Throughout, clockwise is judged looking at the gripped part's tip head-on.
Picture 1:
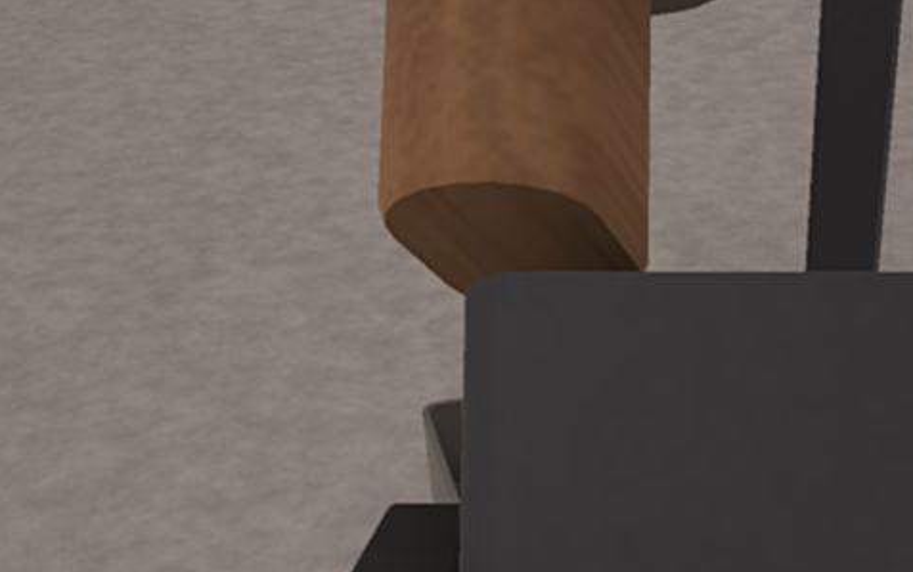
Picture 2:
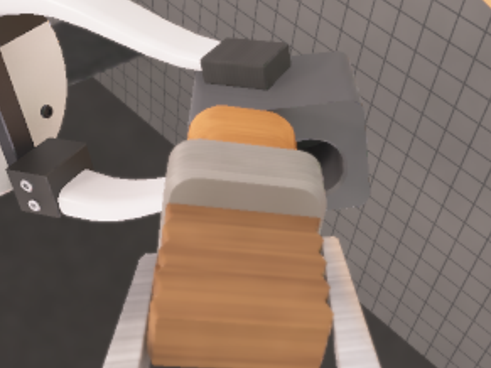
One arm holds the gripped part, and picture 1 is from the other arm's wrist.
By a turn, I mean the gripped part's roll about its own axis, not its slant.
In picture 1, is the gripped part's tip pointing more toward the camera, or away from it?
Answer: Toward
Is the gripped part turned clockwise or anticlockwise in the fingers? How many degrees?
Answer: Anticlockwise, 13°
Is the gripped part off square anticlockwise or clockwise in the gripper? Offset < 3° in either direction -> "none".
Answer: Anticlockwise
